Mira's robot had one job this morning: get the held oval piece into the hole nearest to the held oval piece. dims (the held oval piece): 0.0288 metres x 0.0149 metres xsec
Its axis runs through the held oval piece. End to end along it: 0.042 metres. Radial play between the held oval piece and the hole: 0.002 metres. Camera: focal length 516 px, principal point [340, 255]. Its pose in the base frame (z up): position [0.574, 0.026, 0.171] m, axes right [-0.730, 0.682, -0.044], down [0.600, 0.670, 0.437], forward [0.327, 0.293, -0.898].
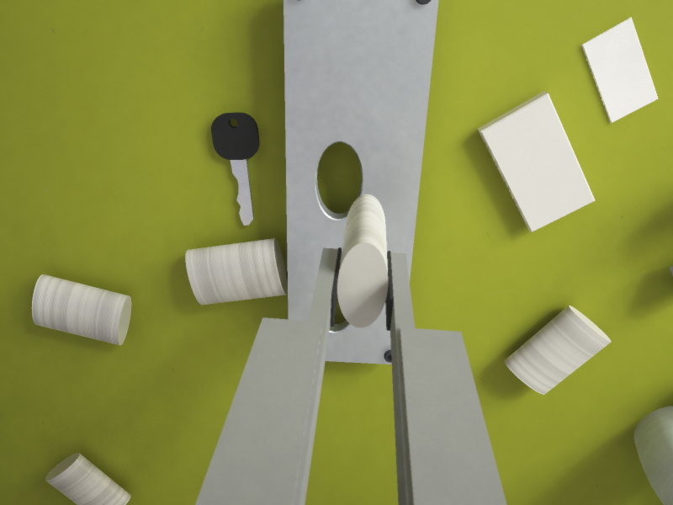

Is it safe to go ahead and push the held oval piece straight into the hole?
No. Shift the held oval piece 11.4 mm left and 8.7 mm closer to the camera. Then slide it straight in.
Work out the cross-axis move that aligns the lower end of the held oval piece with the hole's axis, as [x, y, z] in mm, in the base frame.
[1.6, -14.3, 0.0]
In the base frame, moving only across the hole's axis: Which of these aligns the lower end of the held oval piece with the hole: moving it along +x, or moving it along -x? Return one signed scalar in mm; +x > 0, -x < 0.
1.6
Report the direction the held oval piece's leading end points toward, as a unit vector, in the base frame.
[-0.01, 0.01, -1.00]
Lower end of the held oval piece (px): [365, 231]
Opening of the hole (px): [338, 182]
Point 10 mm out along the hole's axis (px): [337, 190]
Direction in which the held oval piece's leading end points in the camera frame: [0.06, -0.43, 0.90]
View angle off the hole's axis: 18°
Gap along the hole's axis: 29.2 mm
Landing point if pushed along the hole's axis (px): [365, 204]
